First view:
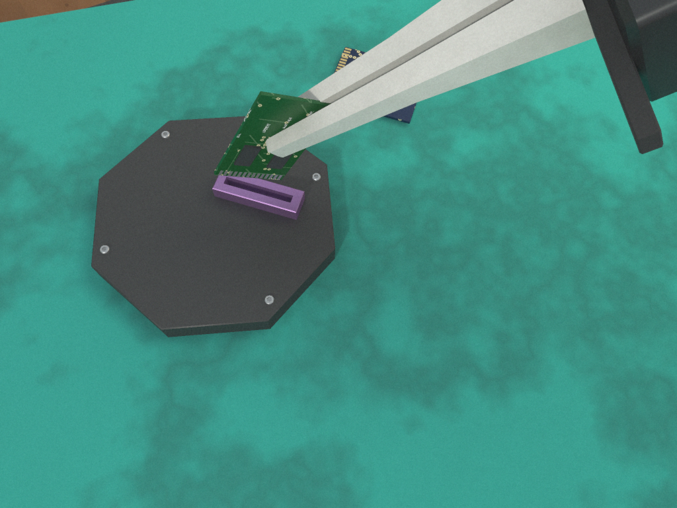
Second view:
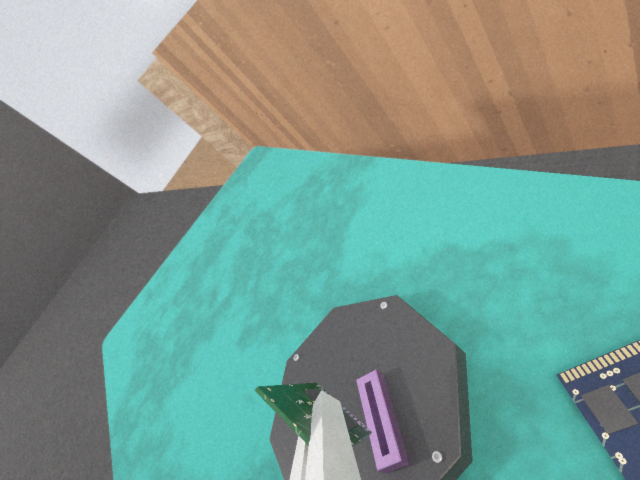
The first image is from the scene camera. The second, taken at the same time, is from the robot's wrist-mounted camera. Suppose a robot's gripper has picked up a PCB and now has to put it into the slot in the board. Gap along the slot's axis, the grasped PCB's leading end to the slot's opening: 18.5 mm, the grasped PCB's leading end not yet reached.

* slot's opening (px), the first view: (258, 189)
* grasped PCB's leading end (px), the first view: (248, 176)
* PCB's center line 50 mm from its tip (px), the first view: (298, 101)
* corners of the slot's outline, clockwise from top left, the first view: (226, 176), (293, 195), (290, 202), (223, 183)
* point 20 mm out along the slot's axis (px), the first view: (253, 165)
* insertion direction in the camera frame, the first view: [-0.02, 0.41, 0.91]
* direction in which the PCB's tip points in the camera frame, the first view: [-0.47, 0.41, 0.78]
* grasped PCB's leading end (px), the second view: (342, 407)
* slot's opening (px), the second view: (376, 415)
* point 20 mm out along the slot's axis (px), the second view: (349, 402)
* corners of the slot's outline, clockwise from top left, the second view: (364, 383), (370, 380), (389, 453), (382, 456)
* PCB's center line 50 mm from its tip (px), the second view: (291, 422)
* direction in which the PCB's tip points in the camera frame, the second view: [0.35, 0.31, 0.88]
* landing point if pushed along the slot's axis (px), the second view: (366, 419)
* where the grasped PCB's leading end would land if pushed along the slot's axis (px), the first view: (253, 198)
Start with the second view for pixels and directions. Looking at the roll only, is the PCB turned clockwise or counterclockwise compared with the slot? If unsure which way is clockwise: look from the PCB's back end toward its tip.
counterclockwise
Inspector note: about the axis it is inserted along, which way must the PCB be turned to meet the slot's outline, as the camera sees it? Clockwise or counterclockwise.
clockwise
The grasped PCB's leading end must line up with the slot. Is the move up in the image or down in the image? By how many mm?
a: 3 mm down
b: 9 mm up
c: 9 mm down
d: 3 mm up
d
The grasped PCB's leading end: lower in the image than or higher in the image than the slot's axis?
lower
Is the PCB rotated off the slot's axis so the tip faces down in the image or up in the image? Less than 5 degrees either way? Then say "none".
up
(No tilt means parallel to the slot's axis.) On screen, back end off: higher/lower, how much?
Lower, 11°
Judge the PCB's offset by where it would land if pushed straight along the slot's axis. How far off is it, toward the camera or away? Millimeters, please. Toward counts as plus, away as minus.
-4 mm
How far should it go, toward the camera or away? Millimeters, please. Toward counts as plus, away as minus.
+4 mm
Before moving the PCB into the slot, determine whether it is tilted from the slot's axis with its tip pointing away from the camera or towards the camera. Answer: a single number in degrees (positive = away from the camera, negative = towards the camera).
25
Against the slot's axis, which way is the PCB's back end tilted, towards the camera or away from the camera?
towards
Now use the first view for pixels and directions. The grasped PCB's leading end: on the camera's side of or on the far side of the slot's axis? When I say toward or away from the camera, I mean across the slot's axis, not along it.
camera's side
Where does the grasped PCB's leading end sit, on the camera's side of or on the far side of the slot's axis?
camera's side
